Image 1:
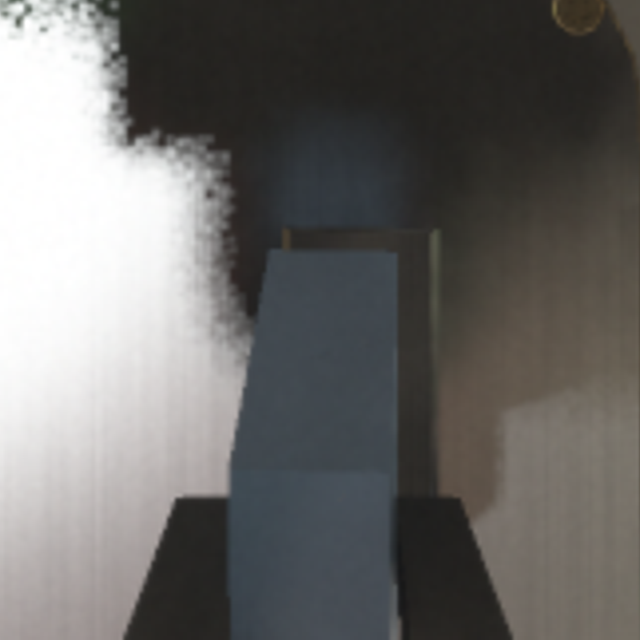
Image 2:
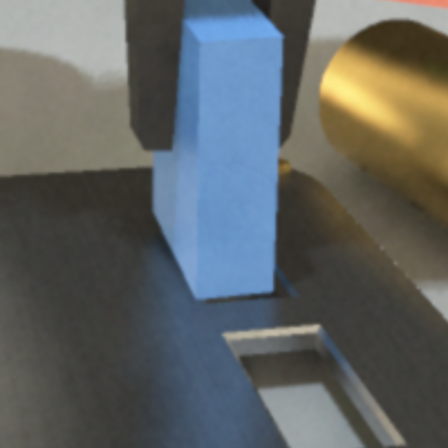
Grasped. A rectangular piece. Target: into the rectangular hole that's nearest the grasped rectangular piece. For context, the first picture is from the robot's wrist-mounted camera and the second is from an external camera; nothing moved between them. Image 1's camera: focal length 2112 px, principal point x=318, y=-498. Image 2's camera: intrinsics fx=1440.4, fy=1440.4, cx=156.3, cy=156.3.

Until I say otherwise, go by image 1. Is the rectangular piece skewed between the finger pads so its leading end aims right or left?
Right
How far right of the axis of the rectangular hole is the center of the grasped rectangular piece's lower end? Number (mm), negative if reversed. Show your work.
Leading end at x=334, y=414, rectangular hole at x=360, y=408
Gap along the axis ≈ 1.2 mm
Pushed straight in, it lands at x=334, y=408
Its miss has a component of 25.9 px left
Scale that way ≈ 12.01 px/mm
Offset = 25.9 / 12.01 = 2.2 mm
So: -2.2
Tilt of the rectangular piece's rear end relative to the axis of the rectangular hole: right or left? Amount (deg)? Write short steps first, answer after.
Leading end at x=334, y=414
30 mm back along its center line: x=314, y=622
If it were straight, that would be at x=324, y=592
The difference has a component of 8.9 px left
At about 14.59 px/mm, that's 8.9 / 14.59 = 0.6 mm
Its rear end leans asin(0.6 / 30) = 1° that way, so its leading end points right
So: Left, 1°
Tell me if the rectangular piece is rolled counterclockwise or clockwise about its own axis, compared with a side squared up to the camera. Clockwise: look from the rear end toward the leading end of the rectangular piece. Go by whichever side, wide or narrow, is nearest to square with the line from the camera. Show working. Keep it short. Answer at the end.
Across its leading end, its midline runs from x=270, y=412 to x=398, y=415
Square to the camera, that would run from x=270, y=406 to x=398, y=421
So it's rolled about 5° counterclockwise
So: Counterclockwise
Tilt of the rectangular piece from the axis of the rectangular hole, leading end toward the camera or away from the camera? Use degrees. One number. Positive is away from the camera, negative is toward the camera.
-4
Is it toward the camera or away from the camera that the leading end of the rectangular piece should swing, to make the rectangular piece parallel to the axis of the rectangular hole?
Away
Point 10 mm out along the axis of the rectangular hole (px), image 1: x=359, y=460
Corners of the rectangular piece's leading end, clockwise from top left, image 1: x=269, y=249, x=398, y=252, x=398, y=577, x=270, y=574
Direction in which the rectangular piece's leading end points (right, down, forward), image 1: [0.05, -0.05, 1.00]
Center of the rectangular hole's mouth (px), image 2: x=224, y=255
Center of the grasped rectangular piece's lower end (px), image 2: x=209, y=249
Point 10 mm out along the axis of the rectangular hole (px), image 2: x=226, y=190
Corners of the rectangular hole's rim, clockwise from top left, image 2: x=162, y=221, x=237, y=216, x=293, y=294, x=209, y=301
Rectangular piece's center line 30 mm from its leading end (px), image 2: x=213, y=49
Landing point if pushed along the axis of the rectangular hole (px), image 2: x=209, y=257
